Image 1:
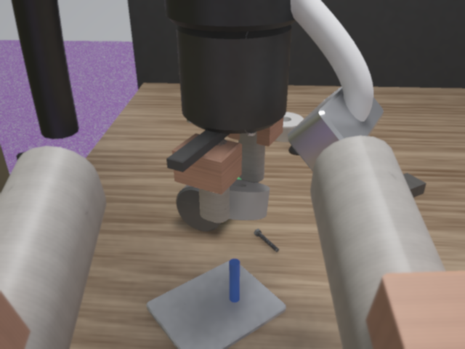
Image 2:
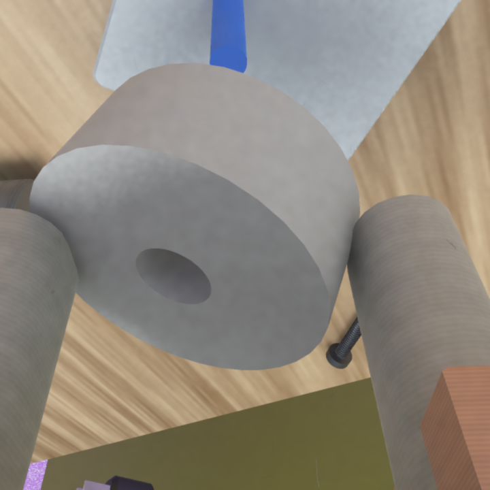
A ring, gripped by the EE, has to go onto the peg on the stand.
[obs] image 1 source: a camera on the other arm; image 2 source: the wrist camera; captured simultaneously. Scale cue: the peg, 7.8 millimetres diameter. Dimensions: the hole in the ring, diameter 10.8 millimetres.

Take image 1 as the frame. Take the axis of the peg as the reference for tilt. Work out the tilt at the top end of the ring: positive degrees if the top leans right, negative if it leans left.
+6°
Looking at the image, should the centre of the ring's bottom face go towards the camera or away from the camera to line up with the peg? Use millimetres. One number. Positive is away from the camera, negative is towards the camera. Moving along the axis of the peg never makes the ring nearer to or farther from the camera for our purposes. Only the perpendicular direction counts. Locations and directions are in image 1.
-1
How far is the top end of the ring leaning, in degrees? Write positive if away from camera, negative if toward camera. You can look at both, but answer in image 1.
+20°
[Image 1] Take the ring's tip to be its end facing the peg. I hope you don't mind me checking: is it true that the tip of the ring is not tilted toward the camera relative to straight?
No
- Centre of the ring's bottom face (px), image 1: (235, 211)
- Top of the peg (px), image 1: (234, 262)
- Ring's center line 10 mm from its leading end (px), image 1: (236, 196)
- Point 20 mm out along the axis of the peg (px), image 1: (234, 239)
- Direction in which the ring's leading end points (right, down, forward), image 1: [-0.11, 0.98, 0.17]
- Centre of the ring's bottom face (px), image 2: (222, 190)
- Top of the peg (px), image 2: (228, 62)
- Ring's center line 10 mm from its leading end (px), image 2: (196, 236)
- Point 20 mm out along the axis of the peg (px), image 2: (228, 112)
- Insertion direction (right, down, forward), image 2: [-0.02, -0.69, 0.72]
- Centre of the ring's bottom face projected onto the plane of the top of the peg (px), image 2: (223, 62)
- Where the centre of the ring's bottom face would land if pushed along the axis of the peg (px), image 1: (235, 261)
